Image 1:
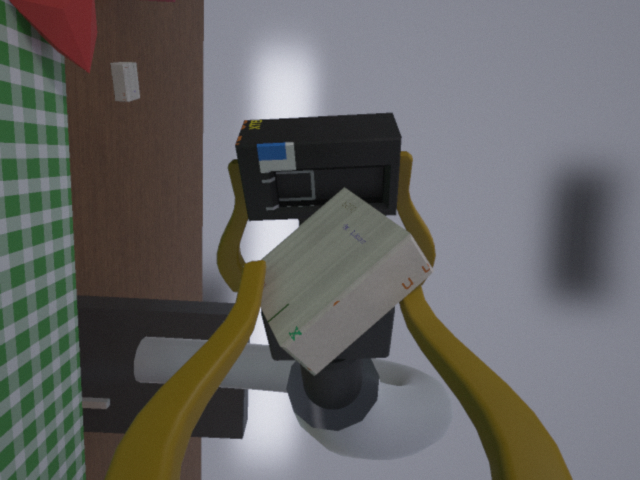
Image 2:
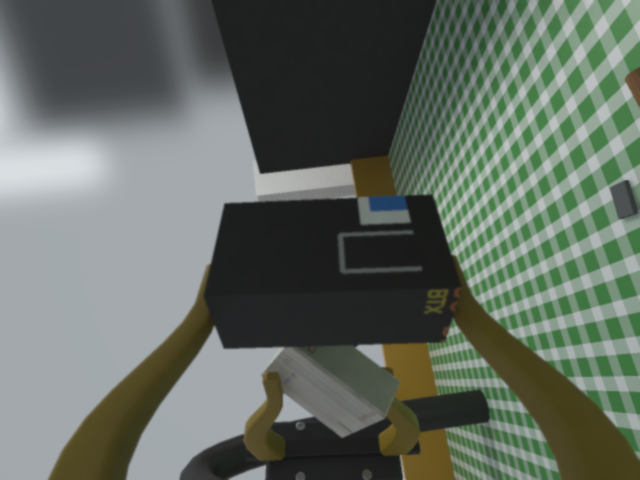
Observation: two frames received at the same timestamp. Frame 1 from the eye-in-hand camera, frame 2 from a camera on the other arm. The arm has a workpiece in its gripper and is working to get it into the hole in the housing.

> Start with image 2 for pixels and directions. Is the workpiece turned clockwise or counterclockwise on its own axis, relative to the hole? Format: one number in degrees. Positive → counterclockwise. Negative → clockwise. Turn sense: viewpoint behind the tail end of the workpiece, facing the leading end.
30
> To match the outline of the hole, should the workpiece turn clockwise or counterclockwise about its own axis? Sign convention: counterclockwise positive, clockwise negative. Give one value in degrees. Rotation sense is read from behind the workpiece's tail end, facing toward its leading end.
-30
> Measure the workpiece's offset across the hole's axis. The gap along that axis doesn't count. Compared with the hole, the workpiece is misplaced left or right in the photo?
Right
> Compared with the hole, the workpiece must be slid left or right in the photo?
Left
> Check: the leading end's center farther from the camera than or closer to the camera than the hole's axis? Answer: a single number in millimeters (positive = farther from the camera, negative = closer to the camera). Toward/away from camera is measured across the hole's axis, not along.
0
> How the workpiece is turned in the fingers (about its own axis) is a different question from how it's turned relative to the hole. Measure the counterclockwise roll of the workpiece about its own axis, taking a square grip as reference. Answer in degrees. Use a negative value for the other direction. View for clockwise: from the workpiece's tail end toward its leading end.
33
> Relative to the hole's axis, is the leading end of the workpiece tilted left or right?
right
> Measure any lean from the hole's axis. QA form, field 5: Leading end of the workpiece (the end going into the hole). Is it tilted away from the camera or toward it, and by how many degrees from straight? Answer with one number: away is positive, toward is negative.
-10°
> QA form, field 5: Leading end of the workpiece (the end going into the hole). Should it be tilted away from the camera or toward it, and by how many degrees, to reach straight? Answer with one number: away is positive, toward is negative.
10°
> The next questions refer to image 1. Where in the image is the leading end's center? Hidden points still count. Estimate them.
(306, 244)
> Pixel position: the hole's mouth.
(330, 190)
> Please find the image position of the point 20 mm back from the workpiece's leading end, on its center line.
(330, 272)
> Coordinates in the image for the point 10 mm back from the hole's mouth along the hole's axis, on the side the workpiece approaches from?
(330, 203)
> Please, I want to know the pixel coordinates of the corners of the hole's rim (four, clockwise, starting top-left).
(273, 174), (385, 169), (383, 205), (278, 209)
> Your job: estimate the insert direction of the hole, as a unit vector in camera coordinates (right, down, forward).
[0.01, -0.60, 0.80]
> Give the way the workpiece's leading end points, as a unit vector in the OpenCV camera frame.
[-0.37, -0.40, 0.84]
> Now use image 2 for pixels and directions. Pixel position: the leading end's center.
(346, 362)
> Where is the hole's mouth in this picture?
(319, 307)
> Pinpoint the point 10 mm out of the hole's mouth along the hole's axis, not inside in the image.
(320, 325)
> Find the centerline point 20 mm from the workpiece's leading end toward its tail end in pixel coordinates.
(326, 378)
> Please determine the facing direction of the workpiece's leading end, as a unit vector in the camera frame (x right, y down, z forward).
[0.35, -0.54, -0.77]
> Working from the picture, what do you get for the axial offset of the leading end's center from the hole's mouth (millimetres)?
35
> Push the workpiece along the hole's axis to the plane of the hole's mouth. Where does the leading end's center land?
(346, 305)
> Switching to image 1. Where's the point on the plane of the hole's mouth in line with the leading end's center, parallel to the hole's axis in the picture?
(308, 190)
